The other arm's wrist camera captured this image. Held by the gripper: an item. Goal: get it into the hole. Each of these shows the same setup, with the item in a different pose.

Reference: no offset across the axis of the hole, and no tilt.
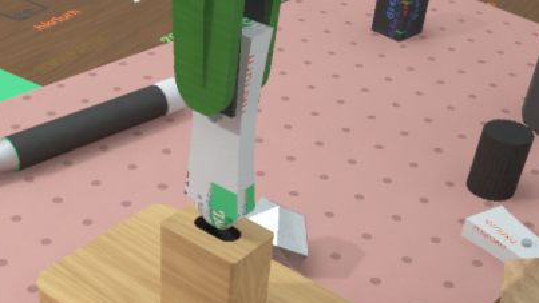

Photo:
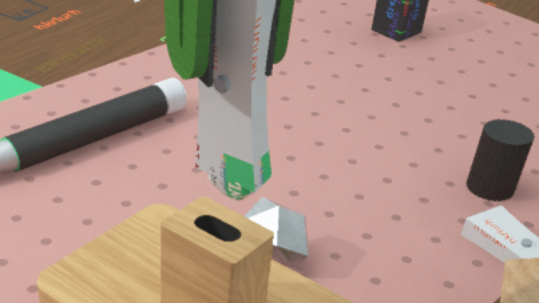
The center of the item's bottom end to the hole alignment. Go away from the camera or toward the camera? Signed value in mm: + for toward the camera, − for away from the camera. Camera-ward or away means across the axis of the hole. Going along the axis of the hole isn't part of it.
-3.0

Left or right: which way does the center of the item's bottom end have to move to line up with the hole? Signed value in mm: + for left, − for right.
4.2

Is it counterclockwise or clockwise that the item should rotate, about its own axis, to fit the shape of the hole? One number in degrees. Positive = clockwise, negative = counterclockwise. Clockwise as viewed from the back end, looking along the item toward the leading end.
4

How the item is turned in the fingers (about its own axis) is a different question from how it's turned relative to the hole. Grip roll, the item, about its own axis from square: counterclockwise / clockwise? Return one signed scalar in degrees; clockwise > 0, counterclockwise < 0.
-29

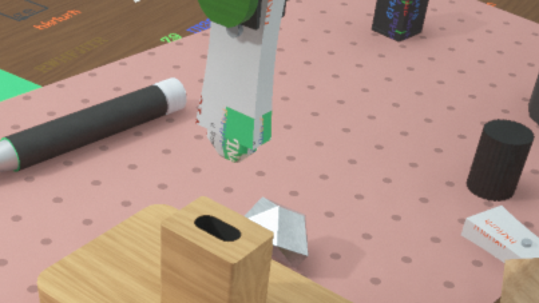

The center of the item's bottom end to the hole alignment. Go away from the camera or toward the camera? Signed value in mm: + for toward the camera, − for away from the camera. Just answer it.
2.6

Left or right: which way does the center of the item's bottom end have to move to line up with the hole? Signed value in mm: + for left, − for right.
2.4

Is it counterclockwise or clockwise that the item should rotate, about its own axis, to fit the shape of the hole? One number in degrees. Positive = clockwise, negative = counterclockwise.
0

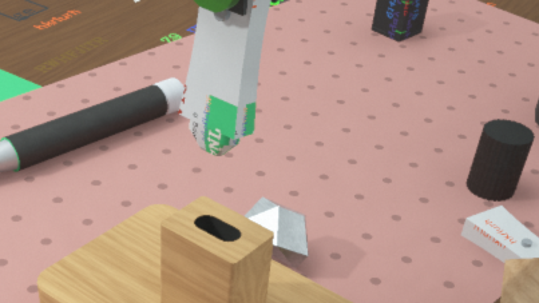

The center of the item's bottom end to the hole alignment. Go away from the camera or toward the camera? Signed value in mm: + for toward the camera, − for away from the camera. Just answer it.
-0.6

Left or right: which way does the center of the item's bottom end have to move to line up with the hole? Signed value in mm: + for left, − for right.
-3.0

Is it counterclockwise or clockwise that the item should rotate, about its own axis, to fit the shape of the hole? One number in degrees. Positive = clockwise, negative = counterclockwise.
-2

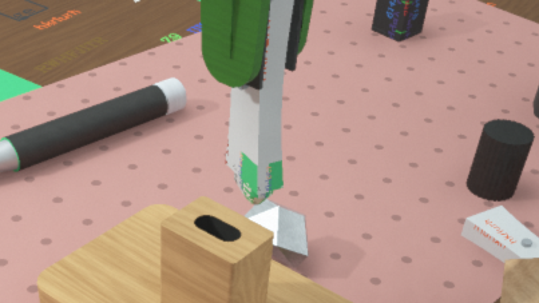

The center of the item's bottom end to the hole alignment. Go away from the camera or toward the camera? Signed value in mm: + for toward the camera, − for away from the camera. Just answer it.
6.6

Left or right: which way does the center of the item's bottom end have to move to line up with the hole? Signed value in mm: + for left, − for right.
10.3

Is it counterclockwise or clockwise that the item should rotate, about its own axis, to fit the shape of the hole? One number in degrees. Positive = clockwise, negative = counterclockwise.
-24

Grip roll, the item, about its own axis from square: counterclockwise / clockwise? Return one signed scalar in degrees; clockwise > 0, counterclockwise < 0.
24

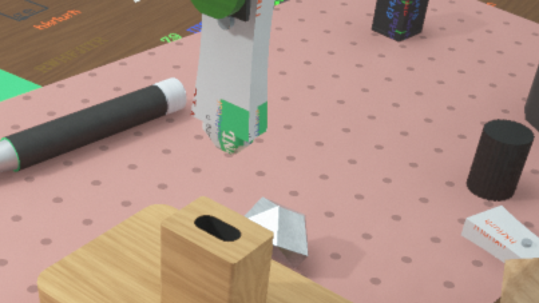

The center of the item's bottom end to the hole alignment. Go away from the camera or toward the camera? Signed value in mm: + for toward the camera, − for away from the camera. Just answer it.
1.9

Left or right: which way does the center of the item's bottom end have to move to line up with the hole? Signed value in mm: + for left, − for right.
1.3

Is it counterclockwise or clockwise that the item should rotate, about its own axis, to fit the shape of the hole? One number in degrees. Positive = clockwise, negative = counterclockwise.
0

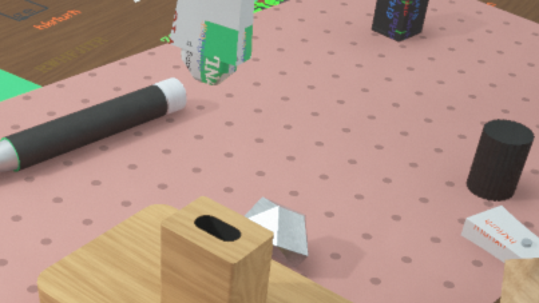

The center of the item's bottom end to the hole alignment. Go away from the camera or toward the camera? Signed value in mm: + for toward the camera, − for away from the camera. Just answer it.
4.7

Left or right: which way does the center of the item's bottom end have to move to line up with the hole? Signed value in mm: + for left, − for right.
-5.5

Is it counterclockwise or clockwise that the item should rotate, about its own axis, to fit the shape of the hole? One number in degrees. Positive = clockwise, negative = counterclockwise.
9

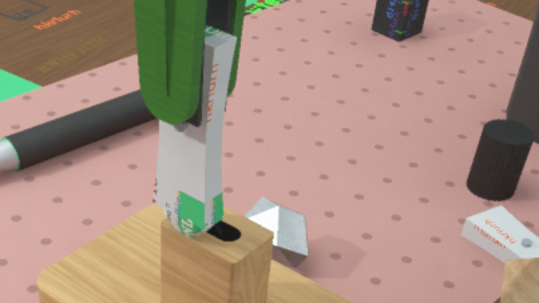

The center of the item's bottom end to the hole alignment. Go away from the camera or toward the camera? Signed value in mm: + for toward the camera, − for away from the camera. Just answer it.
-2.9

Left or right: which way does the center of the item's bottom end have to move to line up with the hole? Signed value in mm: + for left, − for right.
-9.3

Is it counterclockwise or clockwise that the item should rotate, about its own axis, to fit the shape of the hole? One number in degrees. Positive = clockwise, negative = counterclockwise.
0

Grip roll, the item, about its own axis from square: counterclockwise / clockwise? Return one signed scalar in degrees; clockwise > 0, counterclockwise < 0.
0
